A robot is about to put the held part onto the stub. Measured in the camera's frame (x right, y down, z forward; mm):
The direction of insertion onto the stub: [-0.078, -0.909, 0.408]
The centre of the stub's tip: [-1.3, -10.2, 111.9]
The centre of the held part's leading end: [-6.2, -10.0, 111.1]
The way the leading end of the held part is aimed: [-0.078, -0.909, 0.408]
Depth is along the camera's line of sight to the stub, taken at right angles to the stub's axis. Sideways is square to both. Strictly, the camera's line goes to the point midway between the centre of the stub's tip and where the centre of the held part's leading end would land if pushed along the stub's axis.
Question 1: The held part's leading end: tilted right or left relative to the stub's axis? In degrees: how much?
0°

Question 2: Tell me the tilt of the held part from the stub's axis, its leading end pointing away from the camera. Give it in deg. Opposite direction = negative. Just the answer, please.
0

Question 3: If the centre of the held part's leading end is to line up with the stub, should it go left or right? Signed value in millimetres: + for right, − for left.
4.9

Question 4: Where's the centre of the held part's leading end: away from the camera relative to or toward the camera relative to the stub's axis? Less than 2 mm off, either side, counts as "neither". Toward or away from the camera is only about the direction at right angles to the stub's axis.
neither
